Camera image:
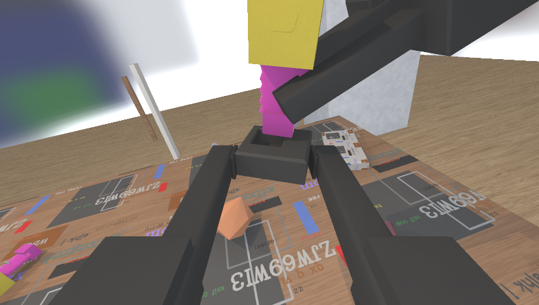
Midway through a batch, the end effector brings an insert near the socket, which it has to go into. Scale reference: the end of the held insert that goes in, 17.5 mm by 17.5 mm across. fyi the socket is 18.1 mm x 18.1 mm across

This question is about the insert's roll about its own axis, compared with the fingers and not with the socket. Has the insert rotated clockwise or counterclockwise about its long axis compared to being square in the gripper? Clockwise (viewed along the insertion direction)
clockwise
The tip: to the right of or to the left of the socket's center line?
right
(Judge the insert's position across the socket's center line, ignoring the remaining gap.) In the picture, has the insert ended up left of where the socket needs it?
No
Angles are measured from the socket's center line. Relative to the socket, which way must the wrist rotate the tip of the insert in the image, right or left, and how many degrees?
Right, 4 degrees
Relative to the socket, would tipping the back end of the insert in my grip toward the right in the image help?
No
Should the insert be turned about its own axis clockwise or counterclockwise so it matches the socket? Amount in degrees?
clockwise, 2 degrees
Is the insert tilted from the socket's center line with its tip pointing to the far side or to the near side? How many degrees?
far side, 2 degrees
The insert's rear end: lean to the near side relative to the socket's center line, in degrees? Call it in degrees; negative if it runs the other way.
2
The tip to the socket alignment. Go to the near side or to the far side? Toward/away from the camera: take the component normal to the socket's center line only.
near side
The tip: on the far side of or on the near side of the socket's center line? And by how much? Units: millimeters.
far side, 4.4 mm
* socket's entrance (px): (269, 136)
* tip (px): (279, 128)
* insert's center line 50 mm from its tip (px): (286, 35)
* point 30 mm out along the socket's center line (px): (267, 86)
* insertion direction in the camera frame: [0.03, 0.83, 0.56]
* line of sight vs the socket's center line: 60 degrees
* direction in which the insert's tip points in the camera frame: [-0.04, 0.81, 0.59]
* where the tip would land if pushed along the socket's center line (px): (279, 133)
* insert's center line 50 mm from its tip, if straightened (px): (279, 35)
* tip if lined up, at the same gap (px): (269, 132)
